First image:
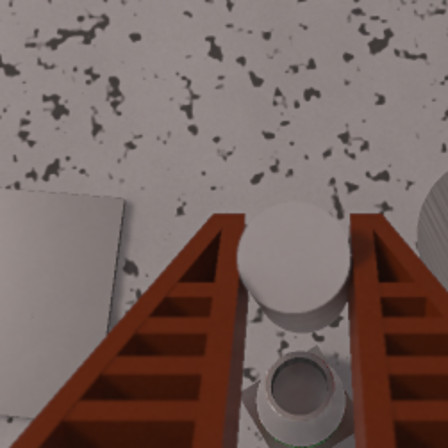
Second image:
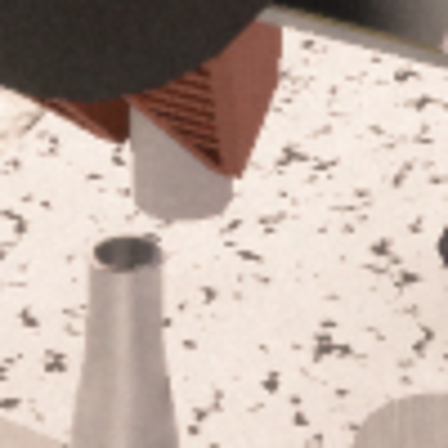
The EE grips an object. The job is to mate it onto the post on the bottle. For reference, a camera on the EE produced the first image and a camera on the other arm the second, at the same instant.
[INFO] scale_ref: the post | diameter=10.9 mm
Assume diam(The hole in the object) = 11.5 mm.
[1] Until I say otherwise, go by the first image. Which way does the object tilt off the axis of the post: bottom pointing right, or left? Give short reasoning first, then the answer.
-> Bottom at (302,287)
20 mm back along its center line: (297,267)
If it were straight, that would be at (302,262)
The difference has a component of 5.3 px left
At about 7.26 px/mm, that's 5.3 / 7.26 = 0.7 mm
Its top leans asin(0.7 / 20) = 2° that way, so its bottom points right
Final answer: Right
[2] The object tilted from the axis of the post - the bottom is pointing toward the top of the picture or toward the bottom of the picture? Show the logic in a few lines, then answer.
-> Bottom at (302,287)
20 mm back along its center line: (297,267)
If it were straight, that would be at (302,262)
The difference has a component of 5.0 px toward the bottom of the picture
At about 7.12 px/mm, that's 5.0 / 7.12 = 0.7 mm
Its top leans asin(0.7 / 20) = 2° that way, so its bottom points toward the top of the picture
Final answer: Up
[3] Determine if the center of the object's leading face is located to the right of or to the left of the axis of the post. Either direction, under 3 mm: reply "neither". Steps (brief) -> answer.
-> Bottom at (302,287), post at (299,386)
Gap along the axis ≈ 1.6 mm
Pushed straight on, it lands at (302,288)
Its miss has a component of 3.2 px right
Scale that way ≈ 6.39 px/mm
Offset = 3.2 / 6.39 = 0.5 mm
Final answer: neither
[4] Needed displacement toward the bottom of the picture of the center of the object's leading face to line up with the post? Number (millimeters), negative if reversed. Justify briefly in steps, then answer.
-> Bottom at (302,287), post at (299,386)
Gap along the axis ≈ 1.6 mm
Pushed straight on, it lands at (302,288)
Its miss has a component of 97.1 px toward the top of the picture
Scale that way ≈ 6.37 px/mm
Offset = 97.1 / 6.37 = 15.2 mm
Final answer: 15.2
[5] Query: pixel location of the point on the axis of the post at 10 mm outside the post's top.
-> (299,381)
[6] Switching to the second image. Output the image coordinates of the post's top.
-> (125,252)
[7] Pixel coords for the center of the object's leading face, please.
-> (183,198)
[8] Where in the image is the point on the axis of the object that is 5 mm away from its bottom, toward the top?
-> (182,168)
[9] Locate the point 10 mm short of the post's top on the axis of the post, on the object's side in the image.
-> (125,190)
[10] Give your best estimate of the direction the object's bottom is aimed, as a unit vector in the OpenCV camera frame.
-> [-0.01, 0.88, 0.48]
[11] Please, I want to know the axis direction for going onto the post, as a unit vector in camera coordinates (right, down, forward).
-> [-0.06, 0.88, 0.46]
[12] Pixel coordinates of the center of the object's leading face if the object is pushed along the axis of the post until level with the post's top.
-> (183,208)
